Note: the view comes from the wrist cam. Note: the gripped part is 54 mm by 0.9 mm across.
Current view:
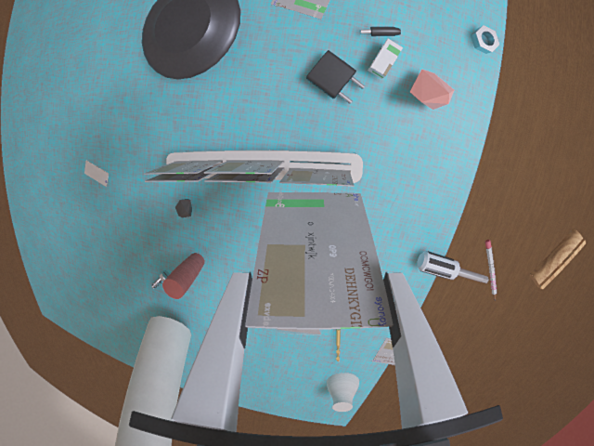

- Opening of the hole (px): (319, 162)
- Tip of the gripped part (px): (314, 192)
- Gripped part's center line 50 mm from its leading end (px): (317, 256)
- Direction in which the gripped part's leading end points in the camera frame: [0.02, -0.64, 0.77]
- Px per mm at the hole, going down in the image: 1.1

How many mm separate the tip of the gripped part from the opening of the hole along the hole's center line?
Hard to tell when looking along the axis: about 72 to 98 mm. A side view would settle it.
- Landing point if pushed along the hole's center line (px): (320, 165)
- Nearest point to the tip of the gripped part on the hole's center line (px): (313, 189)

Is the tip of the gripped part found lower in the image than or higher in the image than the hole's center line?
Lower

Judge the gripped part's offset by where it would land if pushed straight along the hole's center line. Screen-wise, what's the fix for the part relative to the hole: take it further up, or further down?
Take it further up on the screen.

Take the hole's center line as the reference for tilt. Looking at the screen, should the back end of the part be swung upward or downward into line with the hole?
upward

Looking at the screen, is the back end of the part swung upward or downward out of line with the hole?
downward

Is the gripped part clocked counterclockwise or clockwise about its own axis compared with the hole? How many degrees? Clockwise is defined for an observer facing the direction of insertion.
0°
